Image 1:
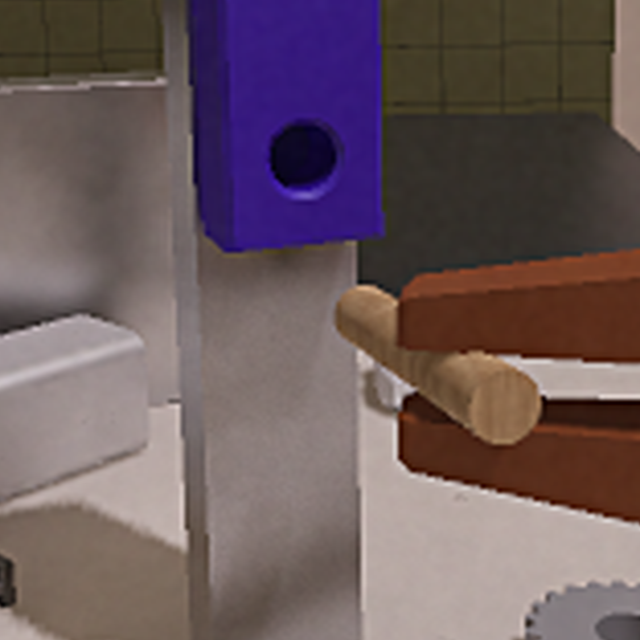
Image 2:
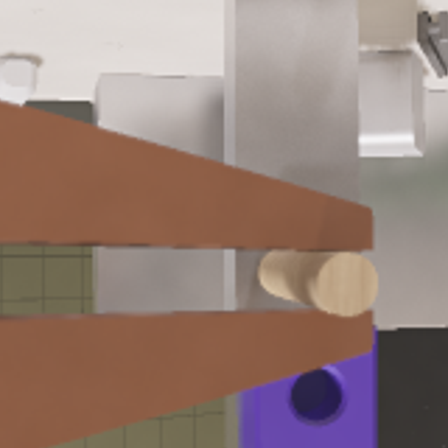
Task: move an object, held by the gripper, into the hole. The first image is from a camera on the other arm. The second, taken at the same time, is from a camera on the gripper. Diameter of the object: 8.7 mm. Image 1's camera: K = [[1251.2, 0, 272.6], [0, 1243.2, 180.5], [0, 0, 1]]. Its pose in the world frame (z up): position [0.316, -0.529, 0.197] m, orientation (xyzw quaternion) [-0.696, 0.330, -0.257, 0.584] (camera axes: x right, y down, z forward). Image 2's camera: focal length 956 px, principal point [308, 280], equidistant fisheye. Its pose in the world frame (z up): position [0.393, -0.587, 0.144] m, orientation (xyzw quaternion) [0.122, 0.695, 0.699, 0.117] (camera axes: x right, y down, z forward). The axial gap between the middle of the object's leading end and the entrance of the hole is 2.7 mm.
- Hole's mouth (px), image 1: [305, 159]
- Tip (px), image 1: [362, 314]
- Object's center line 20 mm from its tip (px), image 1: [417, 350]
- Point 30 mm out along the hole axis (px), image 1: [385, 198]
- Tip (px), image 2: [282, 272]
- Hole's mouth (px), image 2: [318, 395]
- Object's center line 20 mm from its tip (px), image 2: [307, 276]
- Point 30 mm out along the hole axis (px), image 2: [363, 417]
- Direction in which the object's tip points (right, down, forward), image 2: [-0.23, -0.05, 0.97]
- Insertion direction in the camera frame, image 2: [-0.22, 0.00, 0.97]
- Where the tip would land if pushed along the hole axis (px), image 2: [279, 272]
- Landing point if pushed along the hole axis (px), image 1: [355, 309]

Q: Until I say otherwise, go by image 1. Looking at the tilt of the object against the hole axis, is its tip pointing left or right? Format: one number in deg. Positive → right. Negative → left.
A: 0

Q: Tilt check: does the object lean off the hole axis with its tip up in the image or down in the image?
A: Down

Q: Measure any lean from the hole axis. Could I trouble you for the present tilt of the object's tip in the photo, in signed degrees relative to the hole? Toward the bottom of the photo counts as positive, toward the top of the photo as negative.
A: +2°

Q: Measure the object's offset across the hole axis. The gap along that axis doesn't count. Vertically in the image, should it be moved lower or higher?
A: Higher

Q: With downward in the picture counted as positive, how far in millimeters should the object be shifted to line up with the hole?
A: -22.7 mm

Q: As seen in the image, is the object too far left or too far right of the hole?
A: Too far right
